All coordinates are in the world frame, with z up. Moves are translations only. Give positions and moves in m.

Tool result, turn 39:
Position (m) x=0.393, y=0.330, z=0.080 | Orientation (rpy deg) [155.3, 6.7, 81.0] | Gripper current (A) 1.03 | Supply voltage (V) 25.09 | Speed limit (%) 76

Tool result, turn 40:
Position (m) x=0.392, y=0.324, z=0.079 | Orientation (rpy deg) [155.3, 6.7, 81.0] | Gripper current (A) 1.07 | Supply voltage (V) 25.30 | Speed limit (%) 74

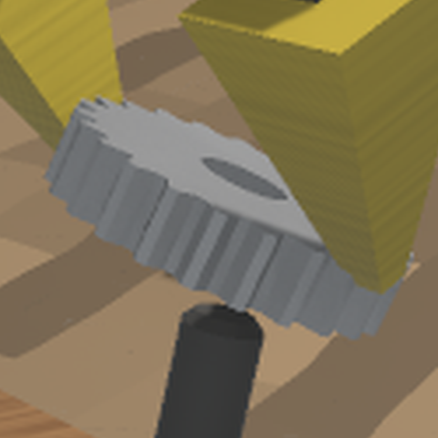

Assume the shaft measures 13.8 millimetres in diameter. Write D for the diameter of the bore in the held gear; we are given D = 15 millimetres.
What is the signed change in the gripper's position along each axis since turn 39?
x=-0.001, y=-0.006, z=-0.001
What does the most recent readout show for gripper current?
1.07 A
